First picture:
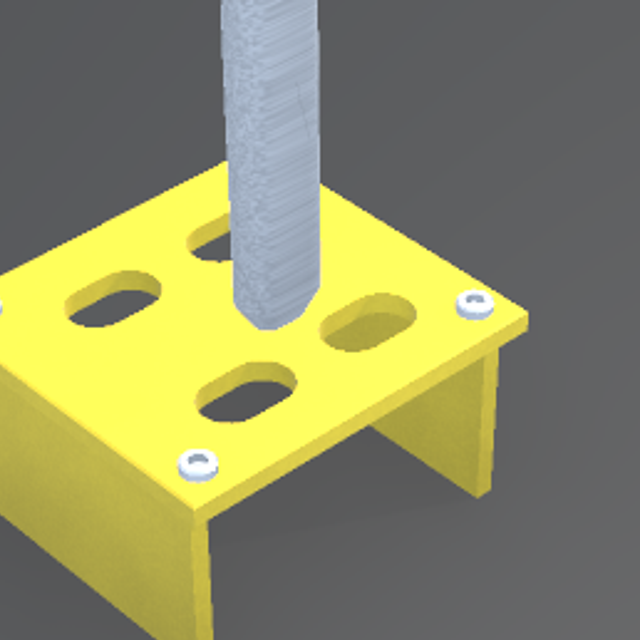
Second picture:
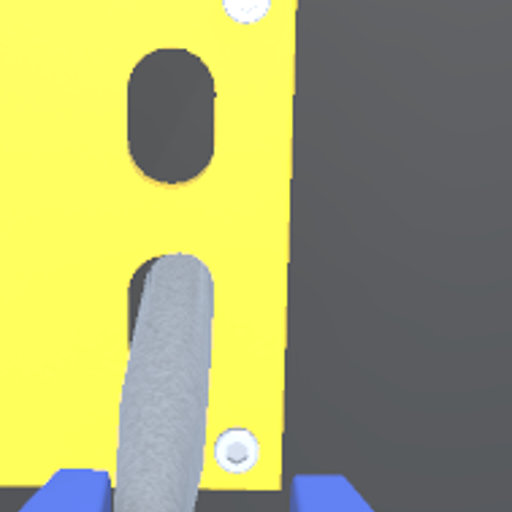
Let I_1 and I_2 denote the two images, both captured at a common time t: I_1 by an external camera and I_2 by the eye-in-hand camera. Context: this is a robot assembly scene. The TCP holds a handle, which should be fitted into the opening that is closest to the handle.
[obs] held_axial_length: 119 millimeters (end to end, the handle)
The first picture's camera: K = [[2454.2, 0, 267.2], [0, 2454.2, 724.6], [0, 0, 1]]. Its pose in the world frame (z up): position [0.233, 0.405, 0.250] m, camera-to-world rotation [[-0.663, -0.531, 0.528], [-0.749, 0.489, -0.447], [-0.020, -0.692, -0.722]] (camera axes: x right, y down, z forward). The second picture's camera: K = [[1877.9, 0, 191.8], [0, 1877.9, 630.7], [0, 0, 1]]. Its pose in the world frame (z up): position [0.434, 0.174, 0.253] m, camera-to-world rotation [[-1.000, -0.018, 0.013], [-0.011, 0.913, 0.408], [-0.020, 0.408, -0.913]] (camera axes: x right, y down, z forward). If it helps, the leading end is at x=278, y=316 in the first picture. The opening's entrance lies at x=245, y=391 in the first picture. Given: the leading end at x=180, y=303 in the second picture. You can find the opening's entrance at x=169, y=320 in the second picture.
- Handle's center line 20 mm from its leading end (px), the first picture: x=274, y=191
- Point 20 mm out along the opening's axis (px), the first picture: x=241, y=273
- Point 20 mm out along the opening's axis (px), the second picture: x=164, y=368
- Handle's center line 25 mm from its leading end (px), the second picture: x=171, y=365
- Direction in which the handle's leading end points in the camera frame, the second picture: [0.03, -0.41, 0.91]
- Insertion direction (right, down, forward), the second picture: [0.02, -0.41, 0.91]
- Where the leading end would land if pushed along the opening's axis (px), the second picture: x=182, y=279
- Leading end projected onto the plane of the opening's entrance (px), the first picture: x=279, y=381
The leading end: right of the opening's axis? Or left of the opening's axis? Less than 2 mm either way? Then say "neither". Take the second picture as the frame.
neither
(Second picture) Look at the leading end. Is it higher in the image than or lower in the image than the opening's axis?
Higher
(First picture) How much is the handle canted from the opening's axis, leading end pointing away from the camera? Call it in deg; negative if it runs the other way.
0
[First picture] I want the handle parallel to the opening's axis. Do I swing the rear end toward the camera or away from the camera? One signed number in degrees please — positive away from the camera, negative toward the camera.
0
